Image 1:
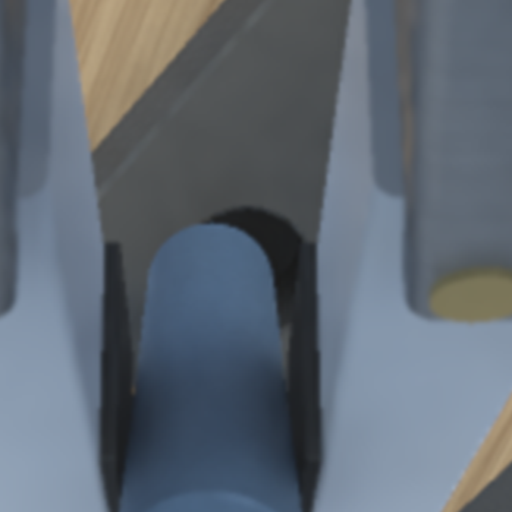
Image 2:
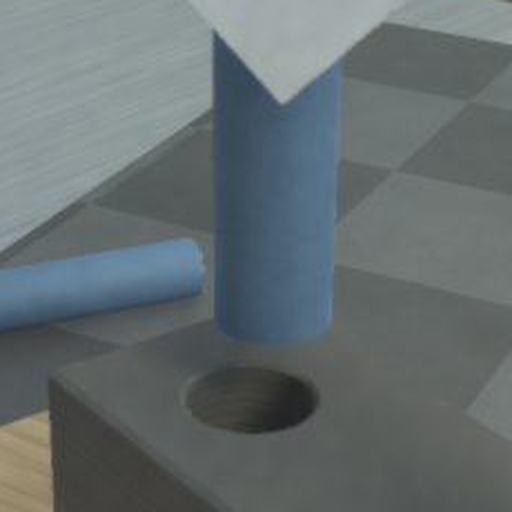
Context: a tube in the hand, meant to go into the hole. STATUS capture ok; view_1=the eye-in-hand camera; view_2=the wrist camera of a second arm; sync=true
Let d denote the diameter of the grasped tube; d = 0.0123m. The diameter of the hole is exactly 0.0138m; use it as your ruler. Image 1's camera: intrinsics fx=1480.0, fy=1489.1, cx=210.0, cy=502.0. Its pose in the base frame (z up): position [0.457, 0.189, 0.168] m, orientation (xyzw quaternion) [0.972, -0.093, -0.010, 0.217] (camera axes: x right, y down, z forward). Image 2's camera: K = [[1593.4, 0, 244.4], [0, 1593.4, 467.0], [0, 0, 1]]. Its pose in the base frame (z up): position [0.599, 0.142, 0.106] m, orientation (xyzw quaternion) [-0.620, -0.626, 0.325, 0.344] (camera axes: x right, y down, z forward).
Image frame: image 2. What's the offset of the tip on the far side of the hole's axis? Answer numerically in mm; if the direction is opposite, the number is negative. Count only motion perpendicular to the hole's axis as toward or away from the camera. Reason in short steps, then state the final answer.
Image 2: tip at [272, 317], hole at [250, 396]
Image 1: tip at [210, 285], hole at [246, 276]
Let g be the gap along the axis, d the offset away from image 2's camera, and s the offset to the right in image 2
s ≈ 2.0 mm
In image 2 it looks 8.3 mm out along the axis: 0.86 g + 0.51 d = 8.3
In image 1 it looks -3.6 mm across the axis (right is positive): -1.0 d = -3.6
Solving: g = 7.5 mm, d = 3.6 mm
So: 3.6

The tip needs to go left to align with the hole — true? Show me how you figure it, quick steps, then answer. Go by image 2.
Tip at [272, 317], hole at [250, 396]
Gap along the axis ≈ 7.5 mm
Pushed straight in, it lands at [269, 379]
Its miss has a component of 18.6 px right
Scale that way ≈ 9.45 px/mm
Offset = 18.6 / 9.45 = 2.0 mm
So: yes
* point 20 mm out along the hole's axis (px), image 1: [255, 340]
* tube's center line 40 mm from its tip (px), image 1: [210, 456]
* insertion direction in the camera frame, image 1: [-0.02, -0.42, 0.91]
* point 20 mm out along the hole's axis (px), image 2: [256, 221]
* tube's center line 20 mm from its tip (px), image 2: [275, 133]
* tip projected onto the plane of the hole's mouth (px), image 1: [208, 263]

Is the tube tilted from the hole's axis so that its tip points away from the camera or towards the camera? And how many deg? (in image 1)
towards, 1 degree
